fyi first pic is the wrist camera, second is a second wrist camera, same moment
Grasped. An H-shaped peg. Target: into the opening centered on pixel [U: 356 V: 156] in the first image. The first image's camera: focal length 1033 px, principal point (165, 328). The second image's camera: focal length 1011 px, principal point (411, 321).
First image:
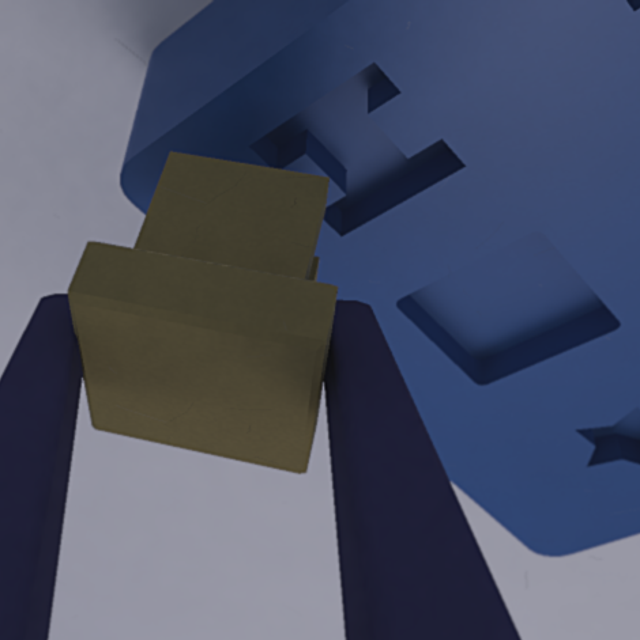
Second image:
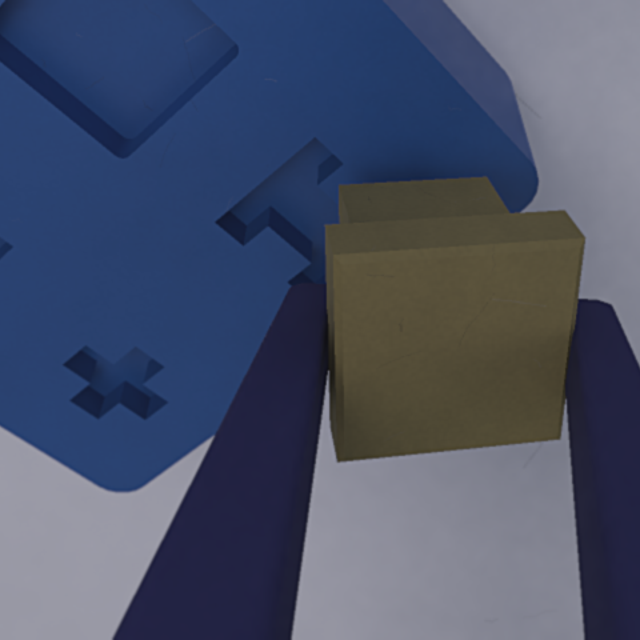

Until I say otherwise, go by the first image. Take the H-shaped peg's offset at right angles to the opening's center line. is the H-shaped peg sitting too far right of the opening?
no
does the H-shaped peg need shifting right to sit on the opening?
yes
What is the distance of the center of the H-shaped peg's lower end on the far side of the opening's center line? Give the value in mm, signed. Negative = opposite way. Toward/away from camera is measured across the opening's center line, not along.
3
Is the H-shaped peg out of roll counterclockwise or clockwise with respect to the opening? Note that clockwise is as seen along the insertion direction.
clockwise
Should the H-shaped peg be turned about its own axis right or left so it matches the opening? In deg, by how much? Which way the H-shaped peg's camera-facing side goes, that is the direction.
43.2° left
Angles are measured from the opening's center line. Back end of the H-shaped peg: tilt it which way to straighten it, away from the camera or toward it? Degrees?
Toward the camera, 6.7°
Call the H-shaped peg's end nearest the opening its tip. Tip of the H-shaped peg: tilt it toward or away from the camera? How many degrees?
Away, 6.7°
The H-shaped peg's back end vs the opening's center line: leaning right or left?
left
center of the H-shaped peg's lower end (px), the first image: (246, 219)
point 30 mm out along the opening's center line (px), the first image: (356, 283)
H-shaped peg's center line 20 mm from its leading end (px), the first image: (217, 316)
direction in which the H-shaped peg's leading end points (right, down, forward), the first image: [0.26, -0.78, 0.57]
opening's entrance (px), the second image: (314, 225)
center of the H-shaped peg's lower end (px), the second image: (411, 248)
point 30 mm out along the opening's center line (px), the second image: (308, 330)
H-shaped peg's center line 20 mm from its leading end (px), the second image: (436, 308)
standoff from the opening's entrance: 13 mm
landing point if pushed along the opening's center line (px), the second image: (408, 206)
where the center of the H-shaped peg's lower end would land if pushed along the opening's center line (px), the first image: (252, 168)
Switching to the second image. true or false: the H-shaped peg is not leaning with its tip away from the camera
false
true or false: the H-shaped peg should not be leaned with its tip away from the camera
true
